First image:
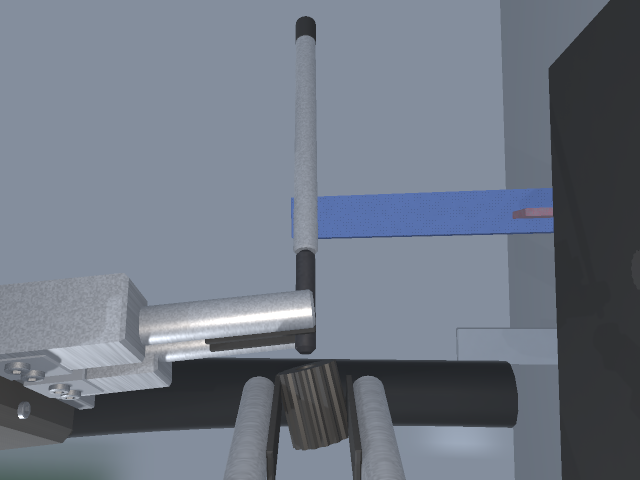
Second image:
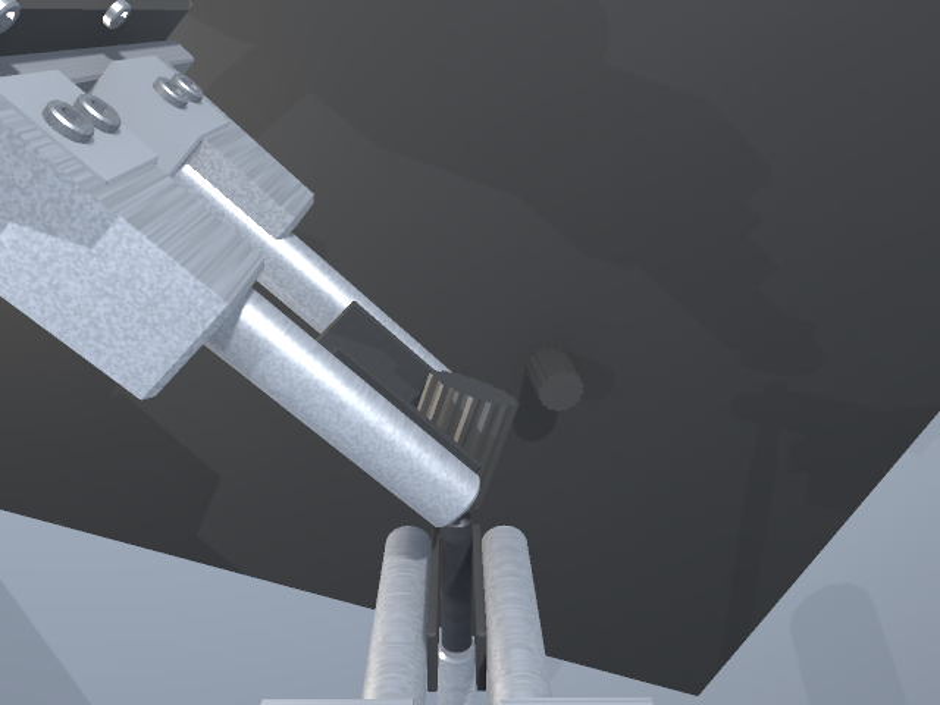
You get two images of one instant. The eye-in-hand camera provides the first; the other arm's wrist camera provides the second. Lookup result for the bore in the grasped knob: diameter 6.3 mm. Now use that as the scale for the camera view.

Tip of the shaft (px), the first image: (305, 352)
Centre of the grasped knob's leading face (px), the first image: (306, 366)
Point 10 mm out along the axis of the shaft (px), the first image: (305, 389)
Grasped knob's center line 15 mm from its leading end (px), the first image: (319, 422)
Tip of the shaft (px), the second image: (456, 511)
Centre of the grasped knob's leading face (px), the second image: (438, 488)
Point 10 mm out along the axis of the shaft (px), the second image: (456, 464)
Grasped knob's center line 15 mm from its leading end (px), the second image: (466, 411)
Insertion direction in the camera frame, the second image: [0.00, 0.92, 0.40]
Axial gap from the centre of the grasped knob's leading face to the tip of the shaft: 4.8 mm
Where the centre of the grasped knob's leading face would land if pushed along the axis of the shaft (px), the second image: (438, 511)
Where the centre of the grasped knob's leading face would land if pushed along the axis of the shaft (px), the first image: (306, 349)
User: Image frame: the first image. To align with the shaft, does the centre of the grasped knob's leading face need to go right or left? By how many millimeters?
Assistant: Left, 0.1 mm
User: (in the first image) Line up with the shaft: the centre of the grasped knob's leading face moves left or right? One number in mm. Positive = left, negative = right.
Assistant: 0.1
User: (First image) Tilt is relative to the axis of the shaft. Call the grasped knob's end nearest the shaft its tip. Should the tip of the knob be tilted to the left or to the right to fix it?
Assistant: The tip should be tilted to the right.
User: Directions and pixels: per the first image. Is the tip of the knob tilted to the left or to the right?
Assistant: The tip is tilted to the left.
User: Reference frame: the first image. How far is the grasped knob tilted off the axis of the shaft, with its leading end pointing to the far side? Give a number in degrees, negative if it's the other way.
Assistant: -20
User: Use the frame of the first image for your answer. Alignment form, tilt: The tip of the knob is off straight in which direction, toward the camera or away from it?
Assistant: The tip is off straight by 20° toward the camera.
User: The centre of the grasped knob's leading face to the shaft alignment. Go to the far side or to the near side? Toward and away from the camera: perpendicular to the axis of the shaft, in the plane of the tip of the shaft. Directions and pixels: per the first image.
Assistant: Far side
